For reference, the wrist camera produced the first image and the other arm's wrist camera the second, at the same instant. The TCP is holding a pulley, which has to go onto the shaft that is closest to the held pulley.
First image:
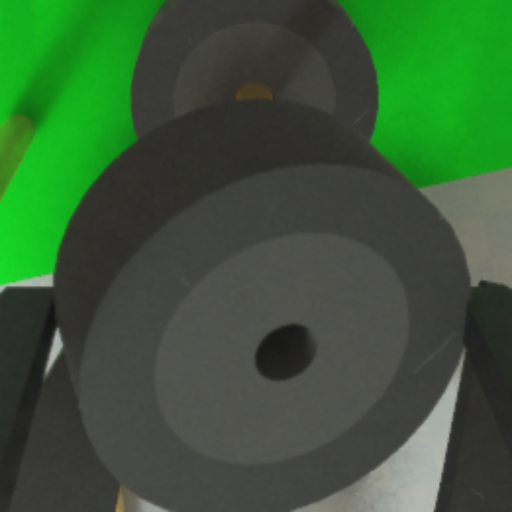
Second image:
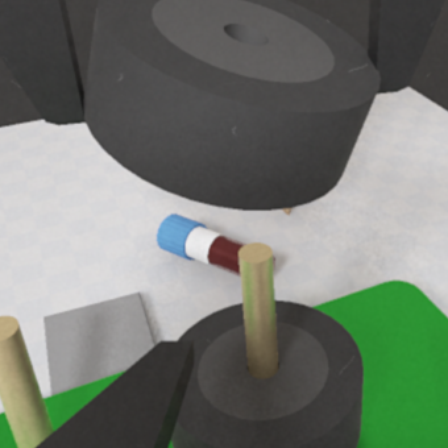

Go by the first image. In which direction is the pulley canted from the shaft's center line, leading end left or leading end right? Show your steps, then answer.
Leading end at (233, 264)
20 mm back along its center line: (283, 348)
If it were straight, that would be at (237, 335)
The difference has a component of 45.3 px right
At about 7.96 px/mm, that's 45.3 / 7.96 = 5.7 mm
Its rear end leans asin(5.7 / 20) = 17° that way, so its leading end points left
=> left
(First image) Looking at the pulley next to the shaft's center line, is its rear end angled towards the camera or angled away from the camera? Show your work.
Leading end at (233, 264)
20 mm back along its center line: (283, 348)
If it were straight, that would be at (237, 335)
The difference has a component of 21.4 px away from the camera
At about 7.2 px/mm, that's 21.4 / 7.2 = 3.0 mm
Its rear end leans asin(3.0 / 20) = 9° that way, so its leading end points towards the camera
=> away
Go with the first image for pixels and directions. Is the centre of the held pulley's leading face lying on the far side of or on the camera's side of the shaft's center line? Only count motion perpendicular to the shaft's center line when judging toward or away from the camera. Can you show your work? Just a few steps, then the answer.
The first image: leading end at (233, 264), shaft at (262, 162)
The second image: leading end at (220, 128), shaft at (255, 252)
Let g be the gap along the axis, d the offset away from the first image's camera, and s the offset to the right in the first image
s ≈ -6.0 mm
In the first image it looks 13.9 mm out along the axis: 0.35 g + 0.94 d + 0.04 s = 13.9
In the second image it looks 25.1 mm out along the axis: 0.8 g - 0.59 d + 0.11 s = 25.1
Solving: g = 34.0 mm, d = 2.4 mm
=> far side
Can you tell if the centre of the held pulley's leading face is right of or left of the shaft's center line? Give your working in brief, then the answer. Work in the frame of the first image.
Leading end at (233, 264), shaft at (262, 162)
Gap along the axis ≈ 34.1 mm
Pushed straight on, it lands at (230, 178)
Its miss has a component of 34.1 px left
Scale that way ≈ 5.69 px/mm
Offset = 34.1 / 5.69 = 6.0 mm
=> left
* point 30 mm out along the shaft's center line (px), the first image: (272, 233)
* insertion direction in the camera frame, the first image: [0.00, -0.23, 0.97]
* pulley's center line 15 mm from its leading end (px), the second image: (238, 62)
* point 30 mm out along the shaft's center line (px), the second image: (247, 137)
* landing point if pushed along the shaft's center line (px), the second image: (232, 263)
